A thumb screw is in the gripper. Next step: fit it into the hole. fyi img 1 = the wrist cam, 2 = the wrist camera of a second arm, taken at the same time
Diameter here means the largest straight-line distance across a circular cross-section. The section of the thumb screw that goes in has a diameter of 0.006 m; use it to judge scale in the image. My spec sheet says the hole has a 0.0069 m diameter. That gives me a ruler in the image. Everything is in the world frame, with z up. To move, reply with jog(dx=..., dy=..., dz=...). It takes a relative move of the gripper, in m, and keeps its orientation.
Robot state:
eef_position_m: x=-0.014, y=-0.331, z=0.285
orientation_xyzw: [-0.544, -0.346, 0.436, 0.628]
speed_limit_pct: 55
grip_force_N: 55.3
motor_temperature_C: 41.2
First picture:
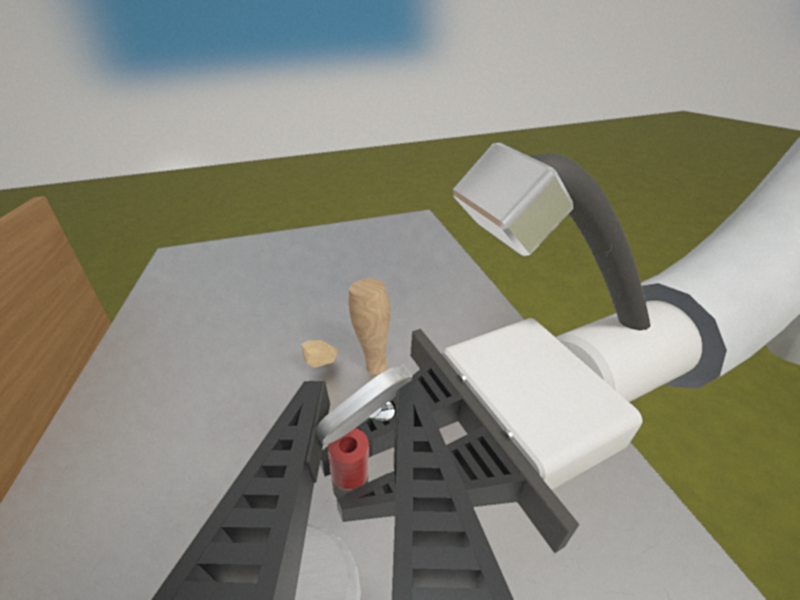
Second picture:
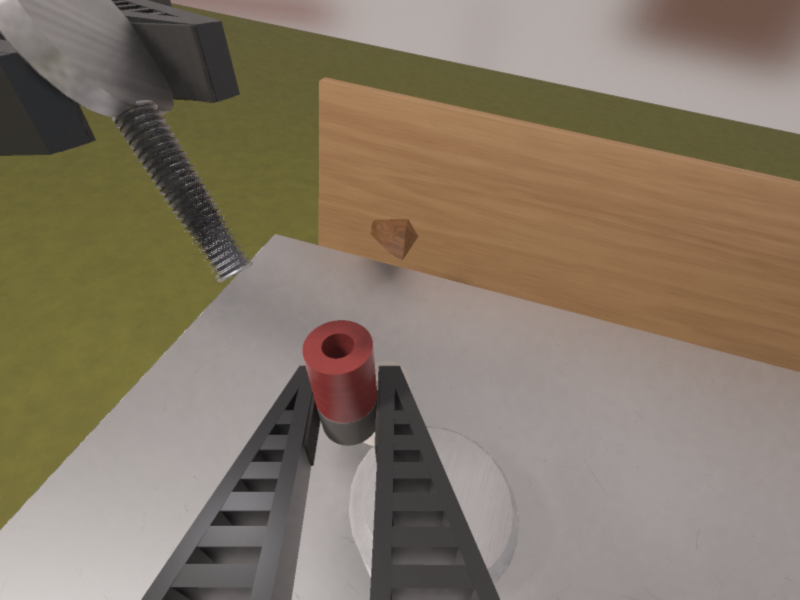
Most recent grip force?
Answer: 55.3 N
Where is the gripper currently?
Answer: x=-0.014, y=-0.331, z=0.285
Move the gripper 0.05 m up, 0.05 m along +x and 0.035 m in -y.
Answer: jog(dx=0.050, dy=-0.035, dz=0.050)
